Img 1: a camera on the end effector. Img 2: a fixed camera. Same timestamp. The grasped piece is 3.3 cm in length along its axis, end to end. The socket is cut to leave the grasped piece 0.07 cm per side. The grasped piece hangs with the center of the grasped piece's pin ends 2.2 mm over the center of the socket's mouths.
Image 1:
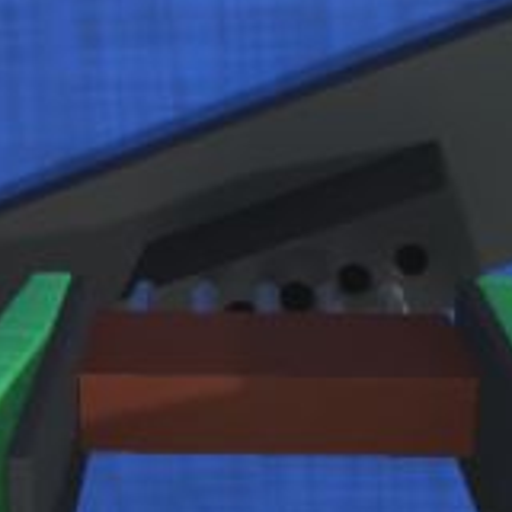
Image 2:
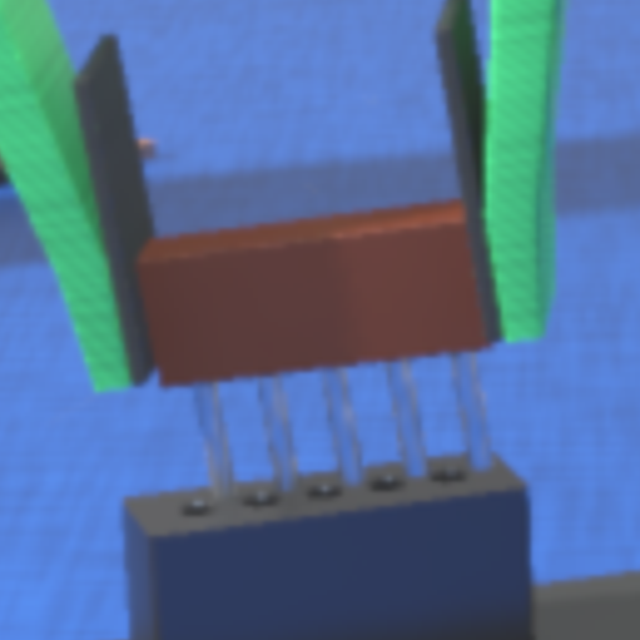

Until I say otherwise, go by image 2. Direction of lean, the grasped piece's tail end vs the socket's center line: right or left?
Left
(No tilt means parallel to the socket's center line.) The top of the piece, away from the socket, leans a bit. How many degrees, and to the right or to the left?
7° to the left
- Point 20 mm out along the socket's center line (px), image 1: (286, 375)
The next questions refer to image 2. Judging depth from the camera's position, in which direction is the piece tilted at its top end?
Toward the camera's position
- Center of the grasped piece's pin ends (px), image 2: (352, 479)
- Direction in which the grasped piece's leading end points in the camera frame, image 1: [0.02, -0.27, 0.96]
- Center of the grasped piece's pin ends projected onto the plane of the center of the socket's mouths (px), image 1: (267, 285)
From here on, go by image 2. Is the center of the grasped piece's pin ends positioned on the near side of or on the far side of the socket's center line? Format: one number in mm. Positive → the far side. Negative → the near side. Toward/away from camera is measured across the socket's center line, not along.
-2.4
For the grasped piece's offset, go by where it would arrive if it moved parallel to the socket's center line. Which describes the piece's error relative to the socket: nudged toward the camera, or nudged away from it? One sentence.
It's nudged toward the camera.
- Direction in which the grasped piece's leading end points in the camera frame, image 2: [0.20, 0.93, 0.30]
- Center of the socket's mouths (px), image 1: (296, 300)
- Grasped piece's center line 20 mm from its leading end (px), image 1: (272, 361)
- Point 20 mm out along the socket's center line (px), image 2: (316, 336)
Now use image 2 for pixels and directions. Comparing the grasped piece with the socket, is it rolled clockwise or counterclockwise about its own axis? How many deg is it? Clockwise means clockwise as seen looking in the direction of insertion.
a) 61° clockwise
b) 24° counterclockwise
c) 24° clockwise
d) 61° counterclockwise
c
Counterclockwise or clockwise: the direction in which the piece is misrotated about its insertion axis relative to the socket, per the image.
clockwise
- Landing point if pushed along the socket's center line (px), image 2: (353, 496)
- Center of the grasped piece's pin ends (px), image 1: (266, 293)
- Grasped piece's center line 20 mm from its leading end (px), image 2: (324, 327)
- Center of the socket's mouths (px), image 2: (323, 492)
